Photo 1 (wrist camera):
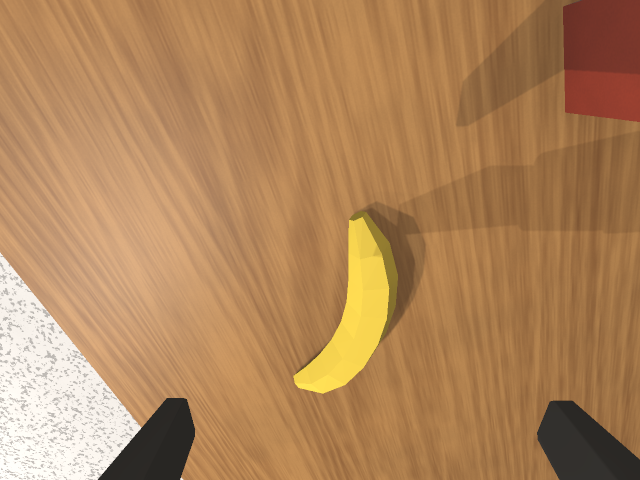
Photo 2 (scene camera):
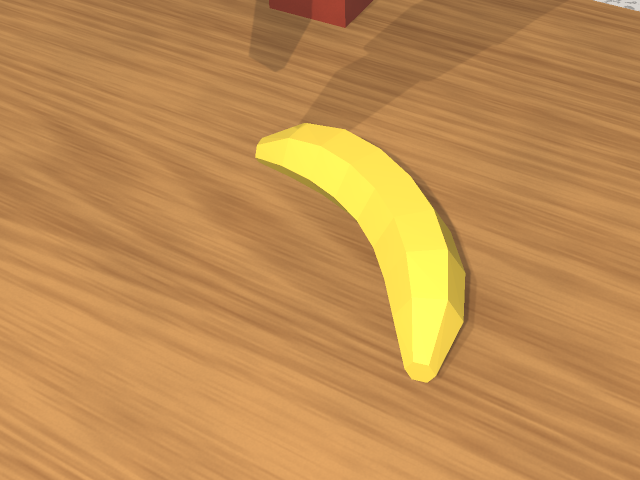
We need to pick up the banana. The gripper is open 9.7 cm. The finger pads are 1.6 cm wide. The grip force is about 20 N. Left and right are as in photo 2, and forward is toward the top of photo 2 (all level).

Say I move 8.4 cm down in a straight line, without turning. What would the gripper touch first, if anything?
Nothing
